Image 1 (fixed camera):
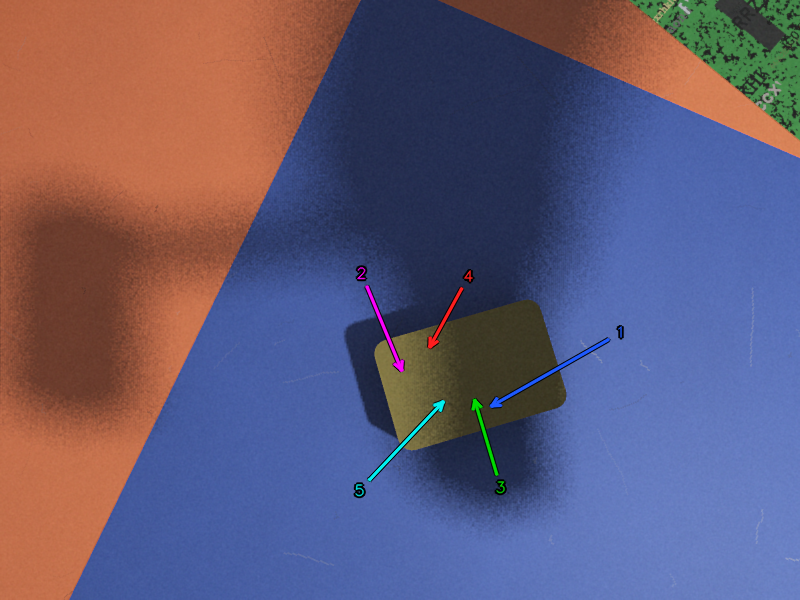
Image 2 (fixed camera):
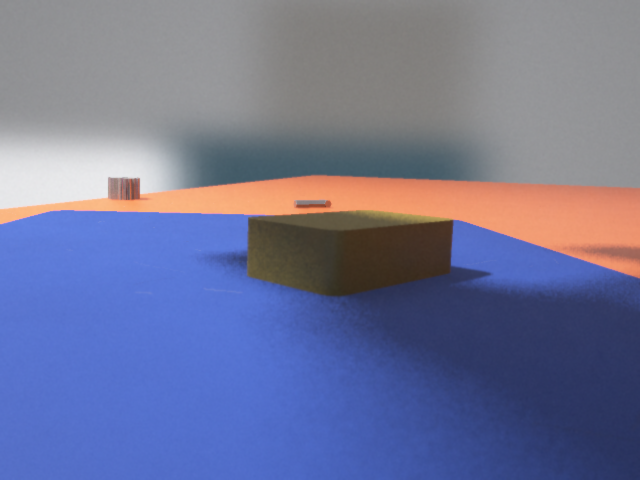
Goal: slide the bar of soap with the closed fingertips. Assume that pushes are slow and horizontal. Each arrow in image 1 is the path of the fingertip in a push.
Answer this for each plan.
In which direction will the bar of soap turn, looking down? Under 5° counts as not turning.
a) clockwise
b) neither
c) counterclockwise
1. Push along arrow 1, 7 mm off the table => a
